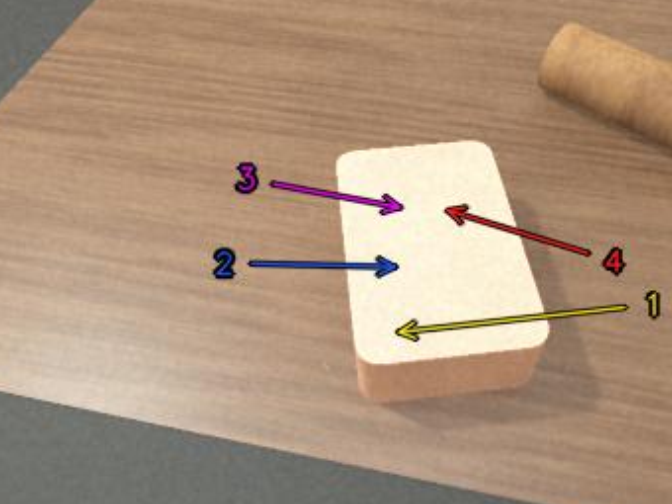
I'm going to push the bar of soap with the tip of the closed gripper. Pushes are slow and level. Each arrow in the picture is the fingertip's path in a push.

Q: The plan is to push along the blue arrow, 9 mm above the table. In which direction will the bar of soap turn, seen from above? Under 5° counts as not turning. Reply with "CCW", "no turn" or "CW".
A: no turn
